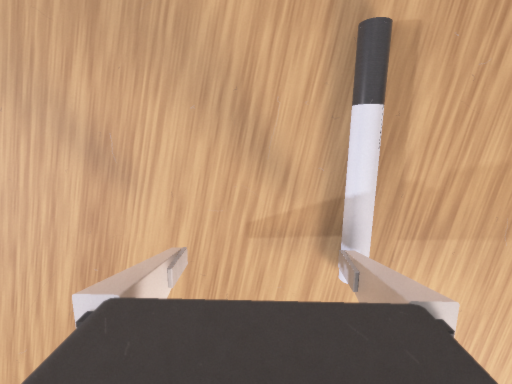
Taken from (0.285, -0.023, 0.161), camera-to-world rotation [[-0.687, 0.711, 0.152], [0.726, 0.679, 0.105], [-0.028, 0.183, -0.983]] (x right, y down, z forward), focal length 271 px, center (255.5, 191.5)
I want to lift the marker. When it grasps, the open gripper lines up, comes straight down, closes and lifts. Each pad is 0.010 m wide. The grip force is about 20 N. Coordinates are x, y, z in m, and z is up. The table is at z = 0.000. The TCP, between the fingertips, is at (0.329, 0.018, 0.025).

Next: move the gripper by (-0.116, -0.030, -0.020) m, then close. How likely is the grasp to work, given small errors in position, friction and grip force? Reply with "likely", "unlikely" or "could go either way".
likely

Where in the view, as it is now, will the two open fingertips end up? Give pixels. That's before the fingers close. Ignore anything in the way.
(296, 55) and (449, 55)

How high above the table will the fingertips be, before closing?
0.005 m
